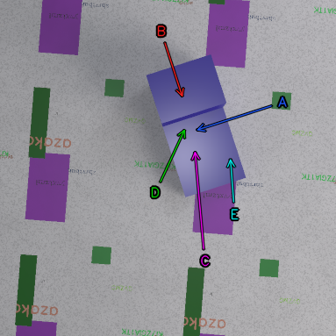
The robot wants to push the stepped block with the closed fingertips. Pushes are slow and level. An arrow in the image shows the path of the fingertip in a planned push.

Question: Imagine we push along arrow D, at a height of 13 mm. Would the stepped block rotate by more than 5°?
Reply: Yes.
